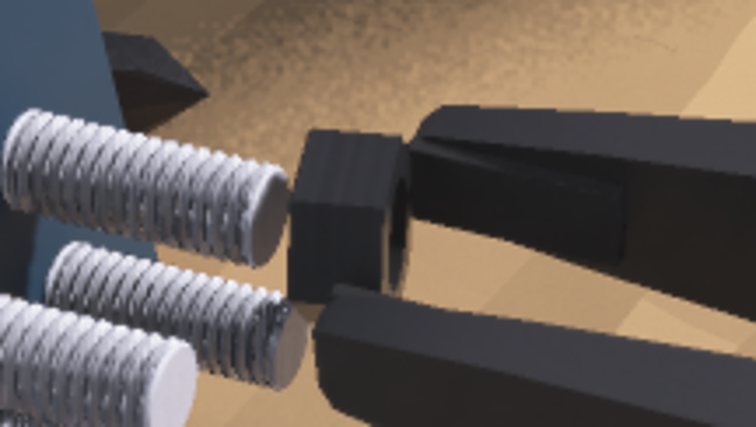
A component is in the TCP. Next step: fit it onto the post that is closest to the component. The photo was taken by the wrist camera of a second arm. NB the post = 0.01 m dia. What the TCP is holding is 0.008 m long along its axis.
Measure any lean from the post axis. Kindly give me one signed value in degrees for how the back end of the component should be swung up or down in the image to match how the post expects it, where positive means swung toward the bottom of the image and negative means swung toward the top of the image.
+8.7°
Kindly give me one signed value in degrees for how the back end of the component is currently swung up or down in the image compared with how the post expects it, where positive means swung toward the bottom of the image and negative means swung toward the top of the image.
-8.7°
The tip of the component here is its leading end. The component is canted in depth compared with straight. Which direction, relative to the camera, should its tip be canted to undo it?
Away from the camera
